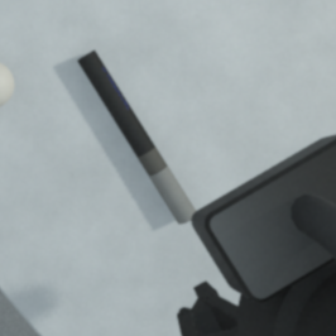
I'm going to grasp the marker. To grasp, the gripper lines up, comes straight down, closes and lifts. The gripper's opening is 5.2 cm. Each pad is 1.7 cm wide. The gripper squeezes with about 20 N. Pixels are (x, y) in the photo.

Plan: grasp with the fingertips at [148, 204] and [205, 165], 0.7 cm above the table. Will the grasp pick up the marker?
Yes.
